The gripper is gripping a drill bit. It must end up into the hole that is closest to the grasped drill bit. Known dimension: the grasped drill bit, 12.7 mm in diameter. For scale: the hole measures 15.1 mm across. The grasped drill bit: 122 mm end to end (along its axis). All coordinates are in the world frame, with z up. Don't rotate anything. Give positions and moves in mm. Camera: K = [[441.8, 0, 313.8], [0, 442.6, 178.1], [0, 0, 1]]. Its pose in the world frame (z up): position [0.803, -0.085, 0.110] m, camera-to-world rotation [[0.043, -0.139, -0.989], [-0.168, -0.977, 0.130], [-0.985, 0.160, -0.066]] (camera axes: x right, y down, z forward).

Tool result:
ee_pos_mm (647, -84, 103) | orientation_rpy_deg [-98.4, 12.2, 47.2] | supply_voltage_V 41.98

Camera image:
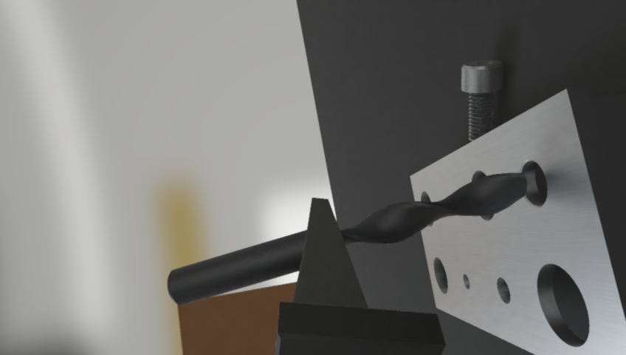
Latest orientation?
[-98.4, 12.2, 47.2]

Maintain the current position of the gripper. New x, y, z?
(647, -84, 103)

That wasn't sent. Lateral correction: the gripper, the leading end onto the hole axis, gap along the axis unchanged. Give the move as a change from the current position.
(0, 0, 0)
